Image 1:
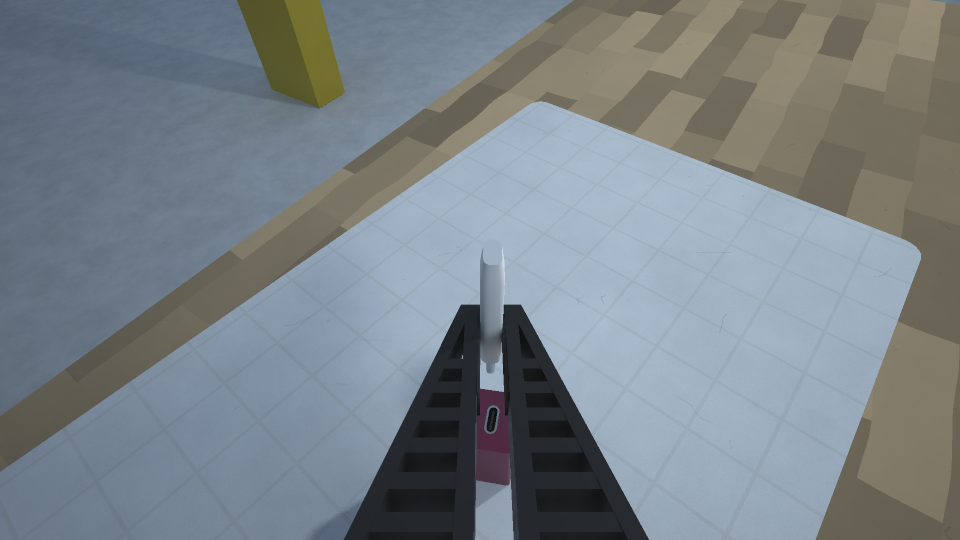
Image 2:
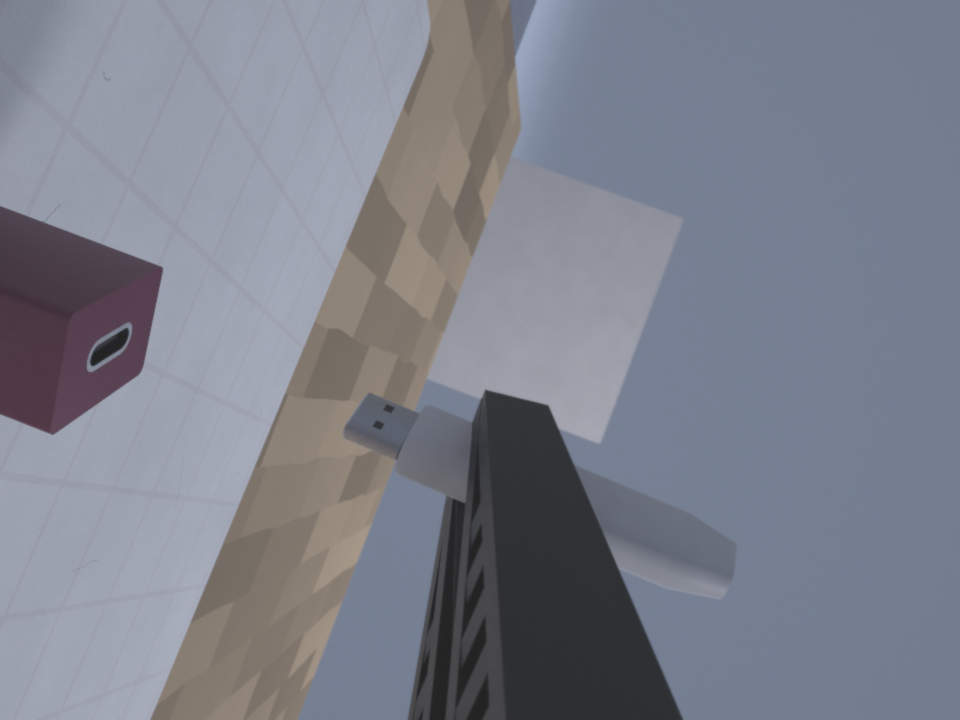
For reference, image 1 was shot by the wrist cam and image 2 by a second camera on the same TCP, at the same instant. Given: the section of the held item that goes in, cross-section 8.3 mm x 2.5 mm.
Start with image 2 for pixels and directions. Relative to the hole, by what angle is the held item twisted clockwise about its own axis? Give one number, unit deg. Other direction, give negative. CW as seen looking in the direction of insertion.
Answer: -10
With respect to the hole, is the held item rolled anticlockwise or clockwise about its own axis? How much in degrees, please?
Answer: anticlockwise, 10°
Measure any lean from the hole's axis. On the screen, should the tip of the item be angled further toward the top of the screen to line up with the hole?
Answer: No
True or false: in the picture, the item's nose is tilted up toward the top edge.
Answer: True
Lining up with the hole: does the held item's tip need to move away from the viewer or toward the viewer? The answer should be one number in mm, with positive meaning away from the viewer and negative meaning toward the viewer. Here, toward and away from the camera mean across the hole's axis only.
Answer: -4.0
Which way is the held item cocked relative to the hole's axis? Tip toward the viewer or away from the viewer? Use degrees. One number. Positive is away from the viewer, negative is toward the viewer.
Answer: -1
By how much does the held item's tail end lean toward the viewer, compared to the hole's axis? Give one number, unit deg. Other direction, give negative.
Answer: -1
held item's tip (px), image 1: (490, 361)
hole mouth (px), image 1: (491, 419)
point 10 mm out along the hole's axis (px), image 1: (491, 405)
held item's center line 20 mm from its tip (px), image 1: (491, 321)
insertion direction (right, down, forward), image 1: [0.04, 0.65, 0.76]
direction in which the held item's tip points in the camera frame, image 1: [0.00, 0.65, 0.76]
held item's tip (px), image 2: (354, 414)
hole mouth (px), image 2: (109, 346)
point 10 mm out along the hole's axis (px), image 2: (189, 377)
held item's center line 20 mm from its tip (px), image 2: (513, 480)
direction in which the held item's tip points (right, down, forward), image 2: [-0.92, -0.38, 0.06]
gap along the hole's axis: 28.5 mm
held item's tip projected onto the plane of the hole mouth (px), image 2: (131, 328)
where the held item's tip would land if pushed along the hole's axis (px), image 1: (492, 405)
